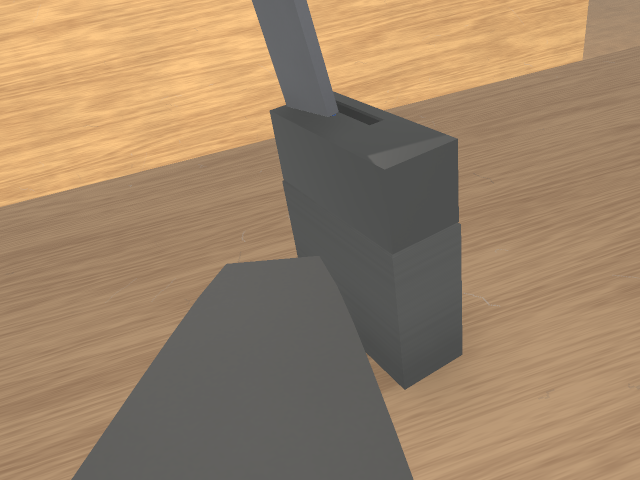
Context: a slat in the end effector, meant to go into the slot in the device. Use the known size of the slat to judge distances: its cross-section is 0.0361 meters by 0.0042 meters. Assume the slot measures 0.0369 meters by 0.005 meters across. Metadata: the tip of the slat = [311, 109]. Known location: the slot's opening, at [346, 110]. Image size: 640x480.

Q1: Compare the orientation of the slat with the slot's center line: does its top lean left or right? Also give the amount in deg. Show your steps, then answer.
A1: Tip at [311, 109]
30 mm back along its center line: [285, 27]
If it were straight, that would be at [297, 25]
The difference has a component of 12.5 px left
At about 2.91 px/mm, that's 12.5 / 2.91 = 4.3 mm
Its top leans asin(4.3 / 30) = 8° that way, so its tip points right
So: left, 8 deg
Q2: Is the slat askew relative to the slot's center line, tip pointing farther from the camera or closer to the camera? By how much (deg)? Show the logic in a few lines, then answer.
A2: Tip at [311, 109]
30 mm back along its center line: [285, 27]
If it were straight, that would be at [297, 25]
The difference has a component of 1.7 px farther from the camera
At about 0.64 px/mm, that's 1.7 / 0.64 = 2.7 mm
Its top leans asin(2.7 / 30) = 5° that way, so its tip points closer to the camera
So: closer, 5 deg
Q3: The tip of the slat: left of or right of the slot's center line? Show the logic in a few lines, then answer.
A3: Tip at [311, 109], slot at [346, 110]
Gap along the axis ≈ 2.9 mm
Pushed straight in, it lands at [312, 117]
Its miss has a component of 35.2 px left
Scale that way ≈ 2.68 px/mm
Offset = 35.2 / 2.68 = 13.1 mm
So: left
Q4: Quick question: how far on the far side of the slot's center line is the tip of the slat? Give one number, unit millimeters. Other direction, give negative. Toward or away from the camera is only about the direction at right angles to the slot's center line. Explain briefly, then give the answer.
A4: Tip at [311, 109], slot at [346, 110]
Gap along the axis ≈ 2.9 mm
Pushed straight in, it lands at [312, 117]
Its miss has a component of 1.6 px closer to the camera
Scale that way ≈ 0.95 px/mm
Offset = 1.6 / 0.95 = 1.7 mm
So: -1.7
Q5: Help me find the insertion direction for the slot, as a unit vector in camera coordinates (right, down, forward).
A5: [0.15, 0.83, 0.54]
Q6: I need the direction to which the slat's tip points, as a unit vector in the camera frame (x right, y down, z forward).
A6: [0.29, 0.85, 0.45]
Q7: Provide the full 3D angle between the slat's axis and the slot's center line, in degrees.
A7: 10 deg
